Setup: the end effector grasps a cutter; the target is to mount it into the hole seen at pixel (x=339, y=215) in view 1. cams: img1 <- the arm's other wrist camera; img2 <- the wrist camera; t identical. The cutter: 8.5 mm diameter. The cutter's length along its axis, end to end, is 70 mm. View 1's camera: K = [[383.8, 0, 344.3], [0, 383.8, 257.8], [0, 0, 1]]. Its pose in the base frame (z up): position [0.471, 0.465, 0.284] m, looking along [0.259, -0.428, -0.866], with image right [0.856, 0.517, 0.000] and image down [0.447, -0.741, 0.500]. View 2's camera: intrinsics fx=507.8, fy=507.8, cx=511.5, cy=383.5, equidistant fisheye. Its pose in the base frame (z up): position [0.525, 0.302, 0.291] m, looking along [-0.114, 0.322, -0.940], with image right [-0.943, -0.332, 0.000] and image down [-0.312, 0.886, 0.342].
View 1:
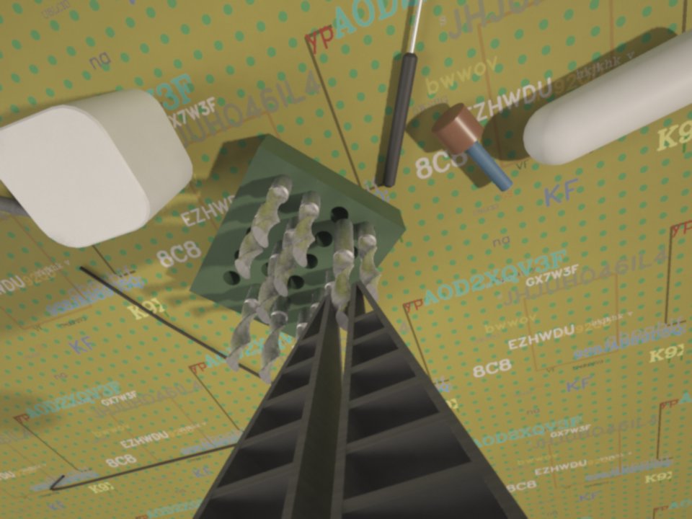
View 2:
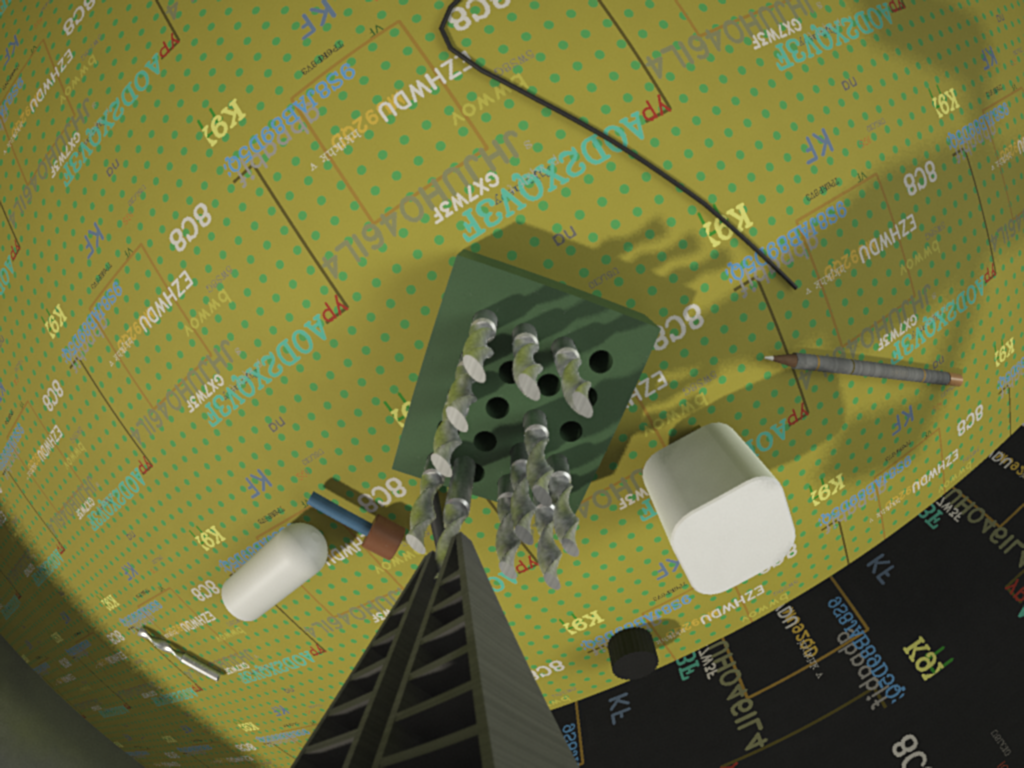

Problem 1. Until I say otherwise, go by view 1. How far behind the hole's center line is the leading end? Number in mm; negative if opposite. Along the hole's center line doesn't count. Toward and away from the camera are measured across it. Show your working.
View 1: leading end at (343, 226), hole at (339, 215)
View 2: leading end at (464, 464), hole at (473, 472)
Let g be the gap along the axis, d the offset away from view 1's camera, and s the offset to the right in view 1
s ≈ 2.3 mm
In view 1 it looks 5.1 mm out along the axis: 0.4 g + 0.92 d - 0.01 s = 5.1
In view 2 it looks -2.8 mm out along the axis: 0.5 g - 0.82 d + 0.28 s = -2.8
Solving: g = 1.3 mm, d = 5.0 mm
=> +5.0
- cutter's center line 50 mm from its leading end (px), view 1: (343, 285)
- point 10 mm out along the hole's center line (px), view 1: (338, 224)
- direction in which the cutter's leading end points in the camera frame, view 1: [0.00, -0.50, 0.87]
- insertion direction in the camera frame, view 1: [0.00, -0.50, 0.87]
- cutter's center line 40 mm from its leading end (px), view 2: (454, 524)
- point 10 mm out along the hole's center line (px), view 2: (471, 486)
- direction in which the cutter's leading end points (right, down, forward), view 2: [0.00, -0.34, 0.94]
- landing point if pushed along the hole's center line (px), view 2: (465, 462)
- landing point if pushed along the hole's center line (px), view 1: (343, 225)

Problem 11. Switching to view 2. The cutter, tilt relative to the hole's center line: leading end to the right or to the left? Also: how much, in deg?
0°
